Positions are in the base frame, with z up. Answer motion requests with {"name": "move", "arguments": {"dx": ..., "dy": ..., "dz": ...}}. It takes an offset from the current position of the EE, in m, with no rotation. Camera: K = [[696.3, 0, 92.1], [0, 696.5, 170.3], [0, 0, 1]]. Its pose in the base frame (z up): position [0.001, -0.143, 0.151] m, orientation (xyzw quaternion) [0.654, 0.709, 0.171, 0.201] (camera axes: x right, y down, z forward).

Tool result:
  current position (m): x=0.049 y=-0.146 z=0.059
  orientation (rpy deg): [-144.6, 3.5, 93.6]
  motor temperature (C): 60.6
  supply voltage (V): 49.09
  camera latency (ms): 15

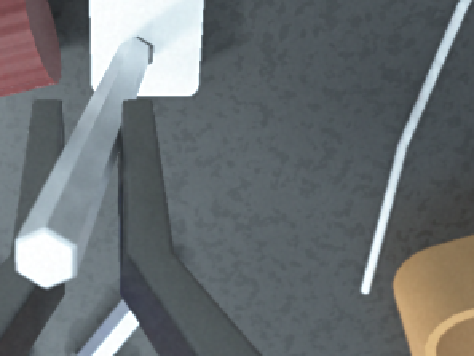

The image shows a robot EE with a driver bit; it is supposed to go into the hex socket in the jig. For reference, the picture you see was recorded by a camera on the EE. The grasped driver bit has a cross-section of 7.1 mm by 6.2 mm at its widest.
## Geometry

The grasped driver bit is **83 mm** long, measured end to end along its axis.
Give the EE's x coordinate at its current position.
0.049
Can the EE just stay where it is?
{"name": "move", "arguments": {"dx": 0.000, "dy": 0.000, "dz": 0.000}}
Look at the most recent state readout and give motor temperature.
60.6 C
